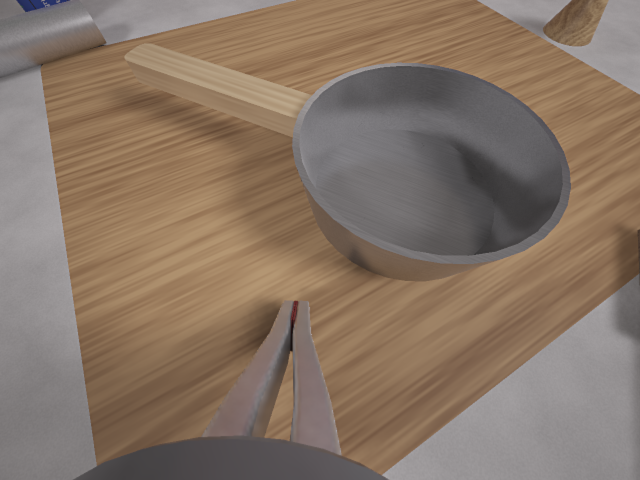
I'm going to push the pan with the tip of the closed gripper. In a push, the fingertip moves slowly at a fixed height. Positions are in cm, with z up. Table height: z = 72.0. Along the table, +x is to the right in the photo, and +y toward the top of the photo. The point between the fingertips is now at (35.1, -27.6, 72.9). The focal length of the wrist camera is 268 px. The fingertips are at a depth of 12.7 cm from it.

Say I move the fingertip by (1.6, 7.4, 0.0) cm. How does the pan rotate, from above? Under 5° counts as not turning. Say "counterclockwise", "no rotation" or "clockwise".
clockwise

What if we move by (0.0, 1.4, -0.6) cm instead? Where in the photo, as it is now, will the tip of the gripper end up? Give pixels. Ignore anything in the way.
(297, 290)
